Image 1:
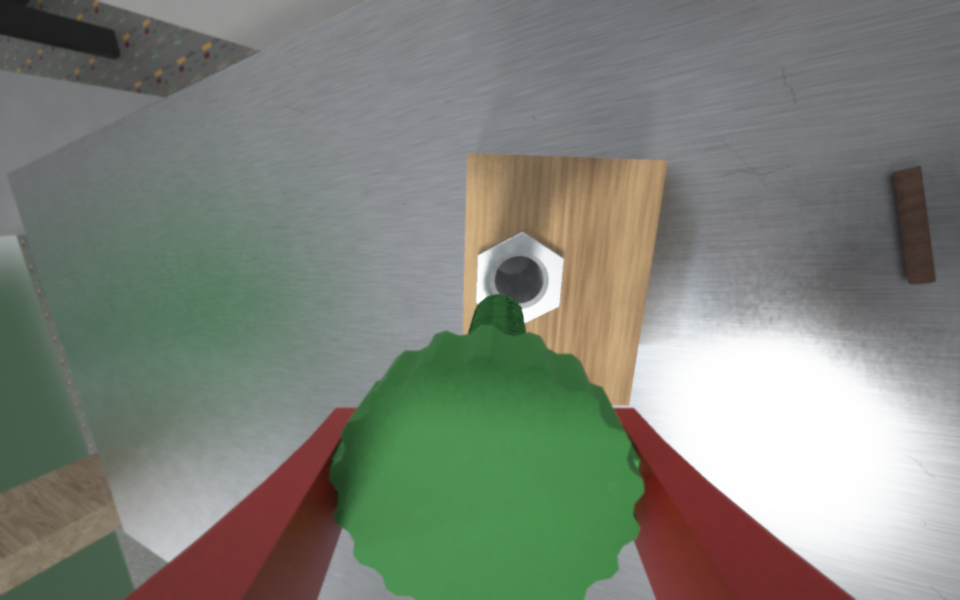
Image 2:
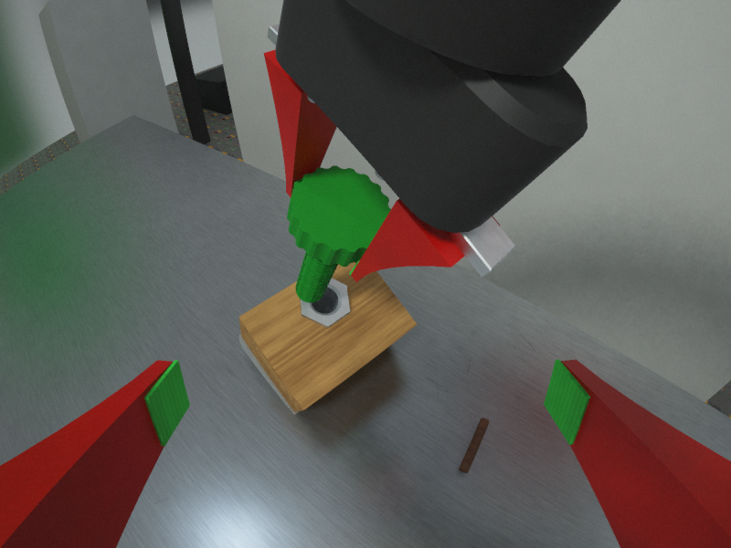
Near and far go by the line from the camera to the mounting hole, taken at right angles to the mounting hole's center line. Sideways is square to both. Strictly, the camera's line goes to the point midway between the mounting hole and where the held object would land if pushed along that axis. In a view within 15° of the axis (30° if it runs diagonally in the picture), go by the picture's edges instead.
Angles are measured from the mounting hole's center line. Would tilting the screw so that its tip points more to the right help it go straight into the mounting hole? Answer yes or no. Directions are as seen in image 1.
no
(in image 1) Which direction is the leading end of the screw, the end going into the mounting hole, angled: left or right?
right
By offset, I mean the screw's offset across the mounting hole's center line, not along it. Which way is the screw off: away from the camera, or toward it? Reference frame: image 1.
away
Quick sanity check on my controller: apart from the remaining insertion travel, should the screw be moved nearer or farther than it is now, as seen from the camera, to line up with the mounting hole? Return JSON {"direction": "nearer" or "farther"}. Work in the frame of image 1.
{"direction": "nearer"}
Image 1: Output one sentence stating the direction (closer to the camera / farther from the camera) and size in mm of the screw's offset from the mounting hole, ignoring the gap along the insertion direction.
The screw is 9.0 mm farther from the camera.
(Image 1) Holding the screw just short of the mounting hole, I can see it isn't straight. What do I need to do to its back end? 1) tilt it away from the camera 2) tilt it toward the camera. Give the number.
1
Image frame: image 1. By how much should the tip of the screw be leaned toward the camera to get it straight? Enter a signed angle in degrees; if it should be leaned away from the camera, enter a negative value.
2.5°
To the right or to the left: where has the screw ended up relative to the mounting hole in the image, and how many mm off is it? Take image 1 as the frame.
To the left, 10.6 mm
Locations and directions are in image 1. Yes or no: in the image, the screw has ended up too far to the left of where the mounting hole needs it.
Yes
